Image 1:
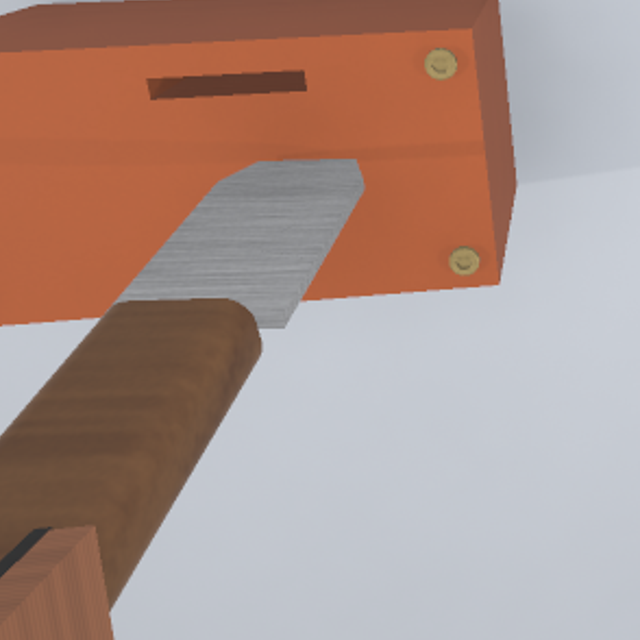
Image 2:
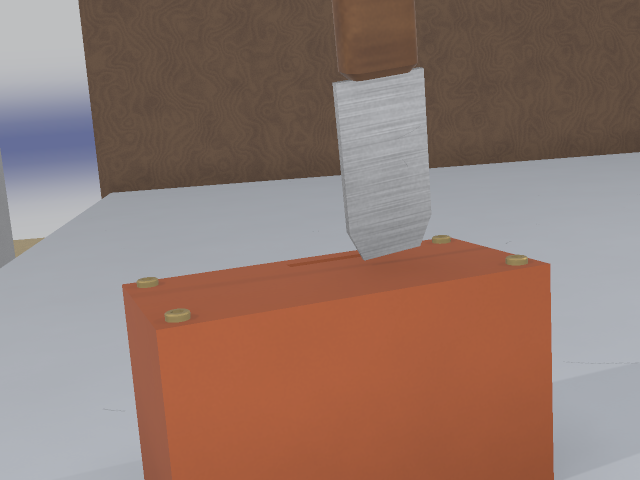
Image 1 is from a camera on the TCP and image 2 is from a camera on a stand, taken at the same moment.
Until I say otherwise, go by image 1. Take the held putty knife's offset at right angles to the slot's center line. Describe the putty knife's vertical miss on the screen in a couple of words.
Too far down
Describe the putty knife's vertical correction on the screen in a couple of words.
Move it up
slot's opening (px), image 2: (331, 259)
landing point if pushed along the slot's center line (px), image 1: (311, 158)
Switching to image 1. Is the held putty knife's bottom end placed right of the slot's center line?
yes
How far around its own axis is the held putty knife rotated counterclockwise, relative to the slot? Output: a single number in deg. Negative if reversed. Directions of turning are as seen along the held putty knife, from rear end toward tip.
0.0
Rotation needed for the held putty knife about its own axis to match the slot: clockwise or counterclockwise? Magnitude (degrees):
0.0°
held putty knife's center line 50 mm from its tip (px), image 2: (377, 52)
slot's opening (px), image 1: (227, 84)
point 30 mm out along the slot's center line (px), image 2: (324, 145)
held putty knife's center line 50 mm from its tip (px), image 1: (173, 350)
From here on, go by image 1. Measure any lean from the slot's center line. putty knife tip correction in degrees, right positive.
-5.6
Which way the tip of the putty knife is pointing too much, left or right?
It points too much to the right.
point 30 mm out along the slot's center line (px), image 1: (154, 136)
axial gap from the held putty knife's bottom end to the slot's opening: 2 mm
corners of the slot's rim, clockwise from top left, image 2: (286, 264), (370, 252), (376, 254), (290, 267)
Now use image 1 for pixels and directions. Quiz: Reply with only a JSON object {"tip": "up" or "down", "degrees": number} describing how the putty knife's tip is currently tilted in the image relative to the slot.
{"tip": "up", "degrees": 9.5}
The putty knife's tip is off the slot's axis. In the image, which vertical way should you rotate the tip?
Down
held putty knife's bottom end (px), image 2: (391, 252)
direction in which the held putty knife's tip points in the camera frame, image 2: [0.10, 0.93, 0.36]
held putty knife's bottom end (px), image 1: (308, 162)
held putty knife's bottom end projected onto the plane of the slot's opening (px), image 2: (392, 262)
